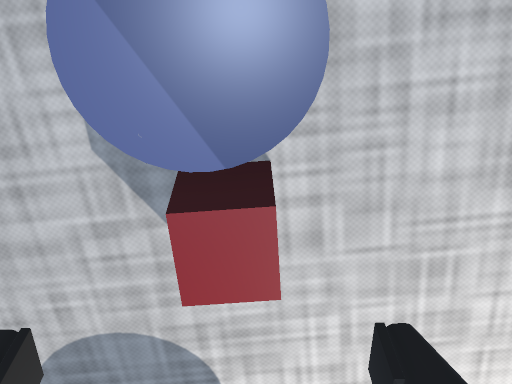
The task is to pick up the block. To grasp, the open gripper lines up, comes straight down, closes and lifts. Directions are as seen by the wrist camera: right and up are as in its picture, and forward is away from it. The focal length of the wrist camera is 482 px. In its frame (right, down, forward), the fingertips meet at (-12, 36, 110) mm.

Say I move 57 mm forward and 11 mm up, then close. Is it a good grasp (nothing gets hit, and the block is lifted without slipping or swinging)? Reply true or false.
false
